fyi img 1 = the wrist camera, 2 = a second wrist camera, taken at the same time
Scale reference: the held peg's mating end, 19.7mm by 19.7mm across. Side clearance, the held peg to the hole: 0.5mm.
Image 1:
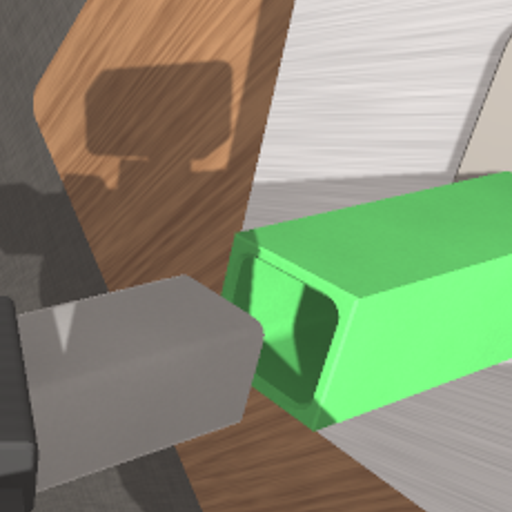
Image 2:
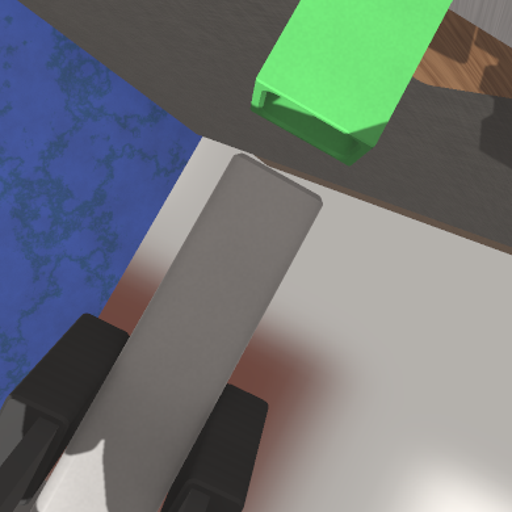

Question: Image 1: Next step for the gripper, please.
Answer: It's lined up and straight, so guide it straight in.
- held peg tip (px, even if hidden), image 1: [213, 346]
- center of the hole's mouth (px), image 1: [271, 330]
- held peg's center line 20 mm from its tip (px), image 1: [114, 375]
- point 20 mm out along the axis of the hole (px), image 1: [179, 357]
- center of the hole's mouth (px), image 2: [307, 127]
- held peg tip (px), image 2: [278, 180]
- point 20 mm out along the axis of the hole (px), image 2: [260, 212]
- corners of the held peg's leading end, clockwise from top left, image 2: [241, 151], [321, 196], [310, 205], [238, 165]
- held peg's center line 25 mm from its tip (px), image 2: [218, 288]
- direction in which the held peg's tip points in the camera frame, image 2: [0.46, -0.87, 0.16]
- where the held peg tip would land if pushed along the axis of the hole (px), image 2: [307, 128]
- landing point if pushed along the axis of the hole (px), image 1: [270, 329]
